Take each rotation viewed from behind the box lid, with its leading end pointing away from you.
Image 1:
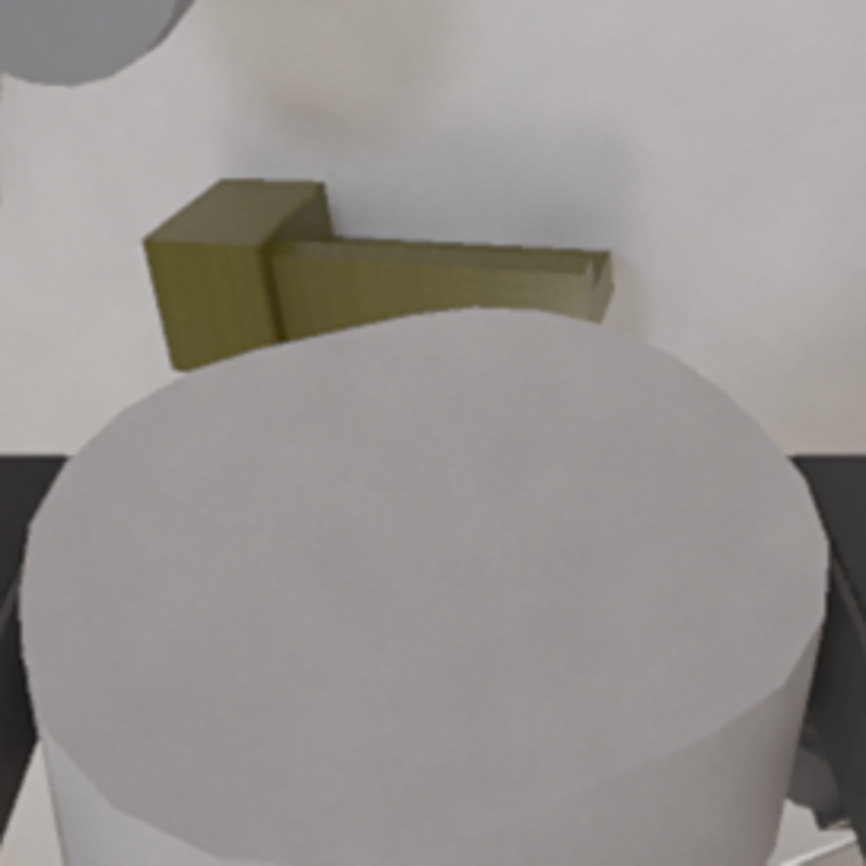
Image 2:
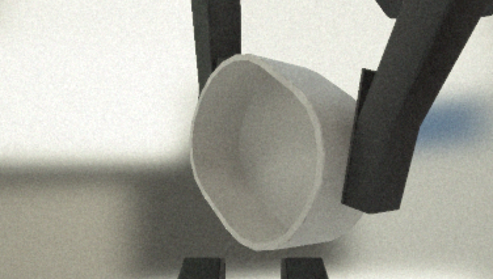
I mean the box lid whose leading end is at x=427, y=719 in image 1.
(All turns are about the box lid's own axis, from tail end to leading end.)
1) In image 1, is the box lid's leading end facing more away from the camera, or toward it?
Away

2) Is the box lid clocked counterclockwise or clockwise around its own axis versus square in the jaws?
Counterclockwise

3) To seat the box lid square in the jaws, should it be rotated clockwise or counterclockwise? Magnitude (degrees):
Clockwise, 23 deg
